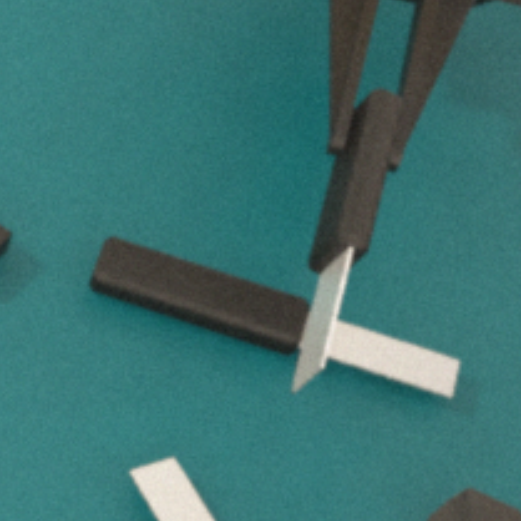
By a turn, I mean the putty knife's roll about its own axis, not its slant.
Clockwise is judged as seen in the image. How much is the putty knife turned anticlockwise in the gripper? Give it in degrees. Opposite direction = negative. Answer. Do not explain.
-16
